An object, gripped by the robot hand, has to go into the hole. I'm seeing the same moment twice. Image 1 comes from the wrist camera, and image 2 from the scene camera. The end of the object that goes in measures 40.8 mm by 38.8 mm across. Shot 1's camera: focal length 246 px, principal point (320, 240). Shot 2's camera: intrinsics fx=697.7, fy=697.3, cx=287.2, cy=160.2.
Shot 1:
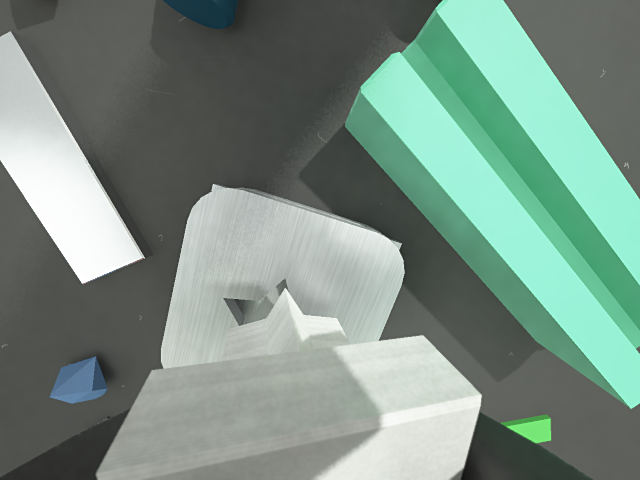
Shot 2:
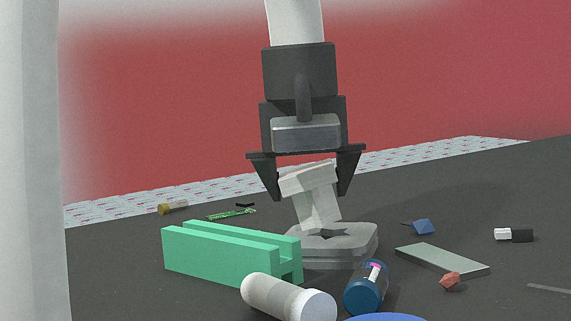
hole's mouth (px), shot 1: (270, 327)
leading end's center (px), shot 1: (285, 338)
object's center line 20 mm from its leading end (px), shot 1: (291, 380)
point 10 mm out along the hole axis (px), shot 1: (265, 341)
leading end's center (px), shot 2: (322, 223)
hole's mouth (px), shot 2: (330, 233)
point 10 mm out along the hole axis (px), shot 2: (329, 223)
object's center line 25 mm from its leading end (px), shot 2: (314, 199)
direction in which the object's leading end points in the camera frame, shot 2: [0.30, 0.95, 0.10]
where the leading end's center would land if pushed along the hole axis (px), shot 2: (322, 234)
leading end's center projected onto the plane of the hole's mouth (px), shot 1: (288, 323)
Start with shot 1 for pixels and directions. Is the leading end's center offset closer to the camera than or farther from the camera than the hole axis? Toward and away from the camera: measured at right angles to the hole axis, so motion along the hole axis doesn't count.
closer
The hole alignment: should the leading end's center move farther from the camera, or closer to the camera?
farther
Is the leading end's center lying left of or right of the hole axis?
right
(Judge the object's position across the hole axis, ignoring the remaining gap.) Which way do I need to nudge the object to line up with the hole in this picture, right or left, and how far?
Left, 7.1 mm
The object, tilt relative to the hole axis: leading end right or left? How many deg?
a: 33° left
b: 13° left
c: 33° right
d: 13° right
b
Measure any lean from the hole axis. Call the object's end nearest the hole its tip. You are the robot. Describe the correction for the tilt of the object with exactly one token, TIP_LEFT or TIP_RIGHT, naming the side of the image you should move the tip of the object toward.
TIP_RIGHT
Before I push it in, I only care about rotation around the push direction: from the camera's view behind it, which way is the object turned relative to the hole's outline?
Counterclockwise
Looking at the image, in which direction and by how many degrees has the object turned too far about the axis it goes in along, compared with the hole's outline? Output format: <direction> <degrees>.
counterclockwise 16
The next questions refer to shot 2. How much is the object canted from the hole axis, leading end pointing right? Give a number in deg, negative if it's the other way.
13
